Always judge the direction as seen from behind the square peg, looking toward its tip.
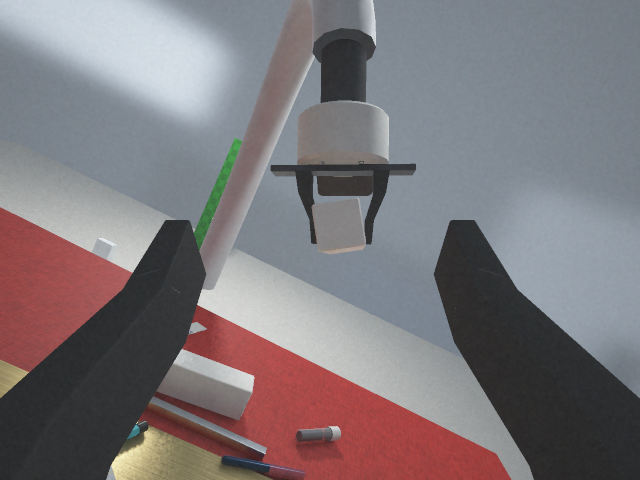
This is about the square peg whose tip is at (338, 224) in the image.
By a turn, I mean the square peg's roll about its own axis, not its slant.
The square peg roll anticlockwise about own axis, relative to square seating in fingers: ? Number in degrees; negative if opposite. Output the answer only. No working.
-9
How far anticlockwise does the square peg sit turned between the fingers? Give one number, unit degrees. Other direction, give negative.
-9
